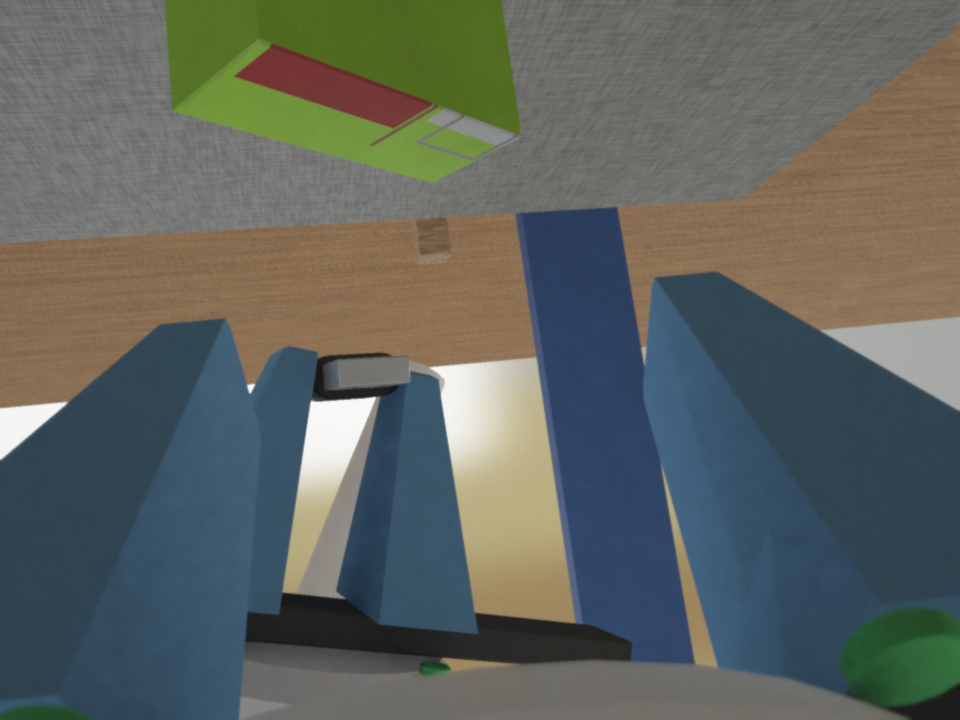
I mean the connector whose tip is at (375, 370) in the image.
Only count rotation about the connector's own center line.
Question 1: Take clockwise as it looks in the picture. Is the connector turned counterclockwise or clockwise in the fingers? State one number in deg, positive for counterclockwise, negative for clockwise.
15
